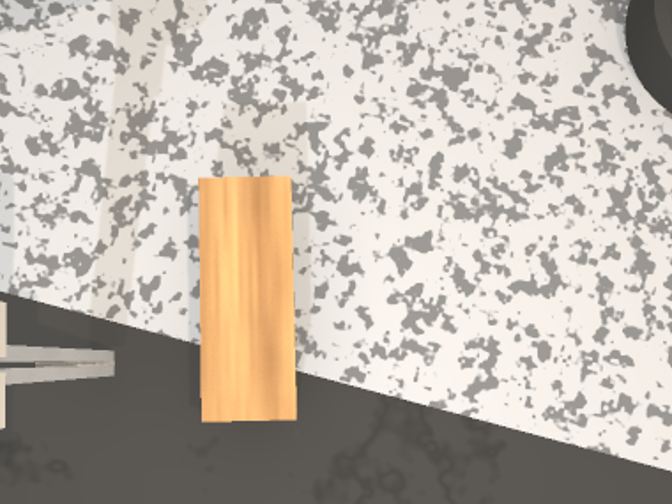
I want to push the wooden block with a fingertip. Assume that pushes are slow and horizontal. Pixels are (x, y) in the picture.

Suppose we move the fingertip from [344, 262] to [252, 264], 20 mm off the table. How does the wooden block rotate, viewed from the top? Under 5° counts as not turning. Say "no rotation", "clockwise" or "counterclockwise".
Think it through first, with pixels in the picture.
In the picture, it goes mostly left.
The center of mass is at [250, 301].
The push's line passes above the center of mass.
Pushing left, above the center of mass, turns it counterclockwise.
Answer: counterclockwise
